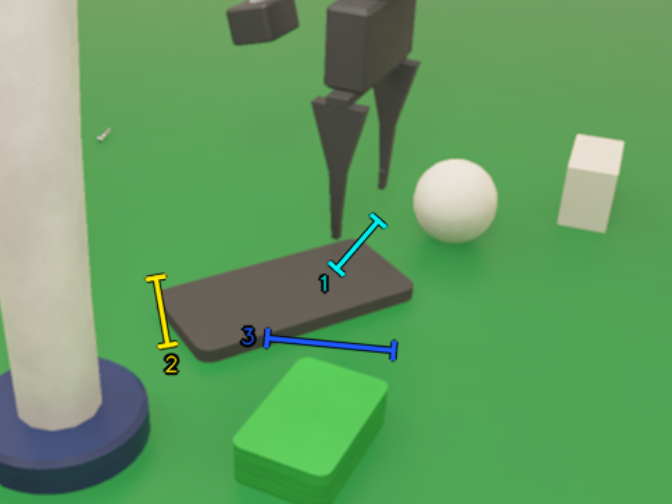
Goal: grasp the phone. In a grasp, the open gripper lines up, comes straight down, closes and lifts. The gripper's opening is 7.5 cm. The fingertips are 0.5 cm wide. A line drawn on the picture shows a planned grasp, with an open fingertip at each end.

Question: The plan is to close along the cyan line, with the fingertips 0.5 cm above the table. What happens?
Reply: A finger hits the phone on the way in.
